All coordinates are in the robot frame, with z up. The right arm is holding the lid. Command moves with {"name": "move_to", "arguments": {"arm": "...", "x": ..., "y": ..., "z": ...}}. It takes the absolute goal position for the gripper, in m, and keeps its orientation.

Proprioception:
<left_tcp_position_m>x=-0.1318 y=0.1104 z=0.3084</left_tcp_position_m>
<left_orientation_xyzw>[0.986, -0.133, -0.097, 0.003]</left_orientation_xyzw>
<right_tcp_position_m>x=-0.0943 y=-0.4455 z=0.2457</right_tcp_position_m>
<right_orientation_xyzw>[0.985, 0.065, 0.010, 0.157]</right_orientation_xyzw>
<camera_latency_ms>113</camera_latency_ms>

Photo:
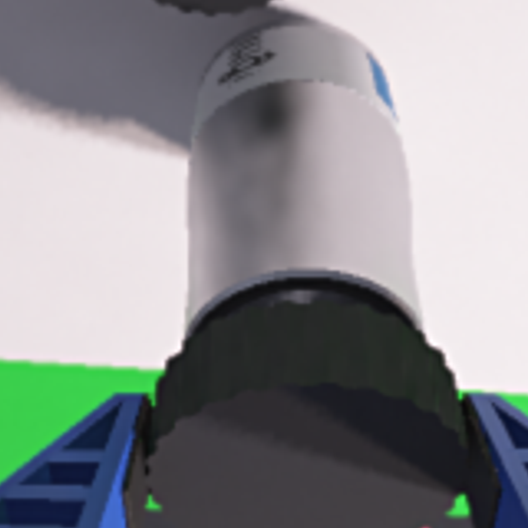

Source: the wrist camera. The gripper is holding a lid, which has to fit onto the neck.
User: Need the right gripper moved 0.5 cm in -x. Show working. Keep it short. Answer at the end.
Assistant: Now at x=-0.0943 y=-0.4455 z=0.2457
Move by x=-0.0050 y=0.0000 z=0.0000
x: -0.0943 - 0.0050 = -0.0993
y: -0.4455 + 0.0000 = -0.4455
z: 0.2457 + 0.0000 = 0.2457
Answer: {"name": "move_to", "arguments": {"arm": "right", "x": -0.0993, "y": -0.4455, "z": 0.2457}}
